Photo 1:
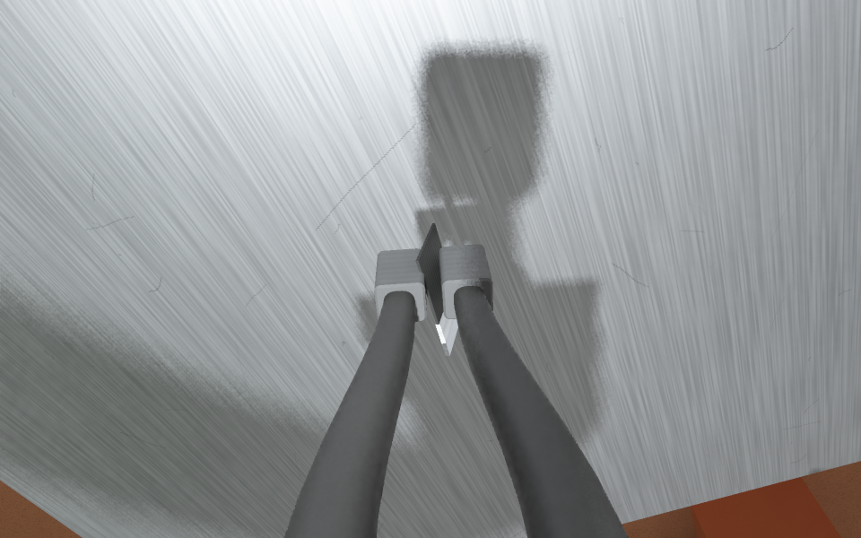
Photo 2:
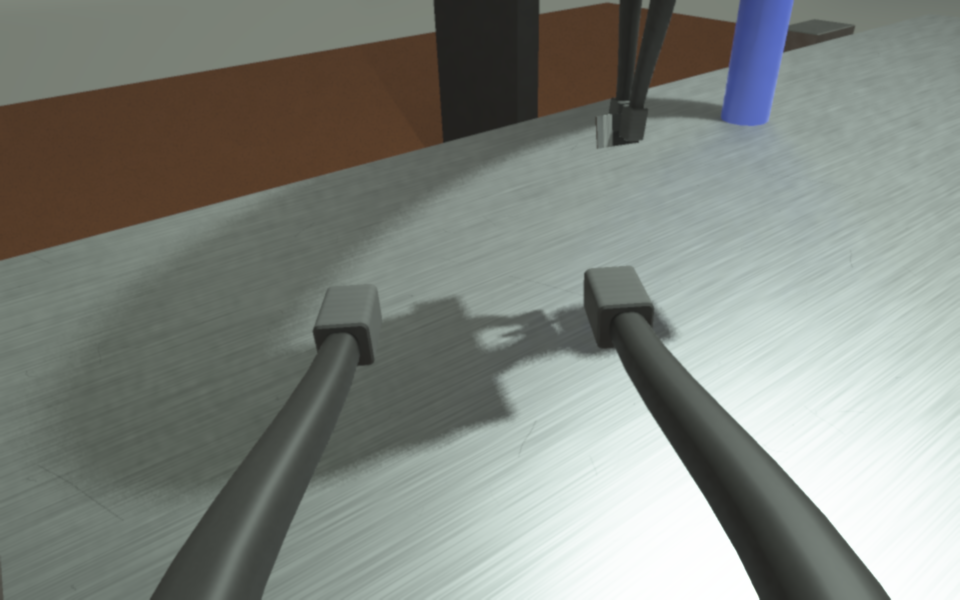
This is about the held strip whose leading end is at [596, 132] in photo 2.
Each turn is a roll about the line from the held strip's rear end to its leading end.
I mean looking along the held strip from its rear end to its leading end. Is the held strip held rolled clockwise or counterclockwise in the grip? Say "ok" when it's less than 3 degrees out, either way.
Clockwise
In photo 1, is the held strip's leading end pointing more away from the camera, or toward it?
Away
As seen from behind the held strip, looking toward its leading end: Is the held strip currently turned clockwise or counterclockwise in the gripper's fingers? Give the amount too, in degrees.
Clockwise, 15.4 degrees
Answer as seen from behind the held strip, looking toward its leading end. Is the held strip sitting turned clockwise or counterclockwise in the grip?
Clockwise
